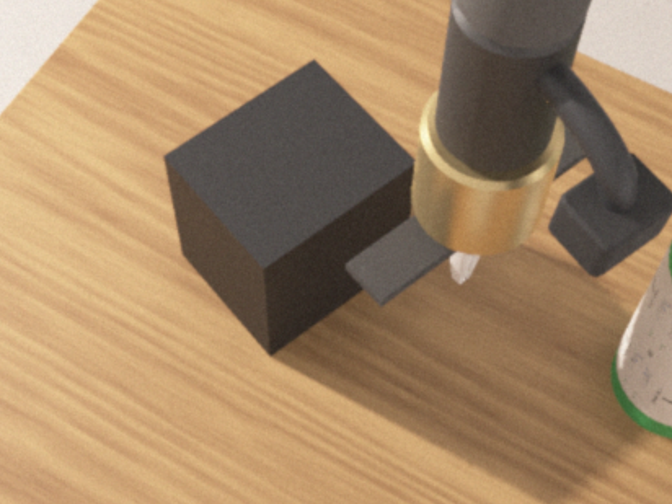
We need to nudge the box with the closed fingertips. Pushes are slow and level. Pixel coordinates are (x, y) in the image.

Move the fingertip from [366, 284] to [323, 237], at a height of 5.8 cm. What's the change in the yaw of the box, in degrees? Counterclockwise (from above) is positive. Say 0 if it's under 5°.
0
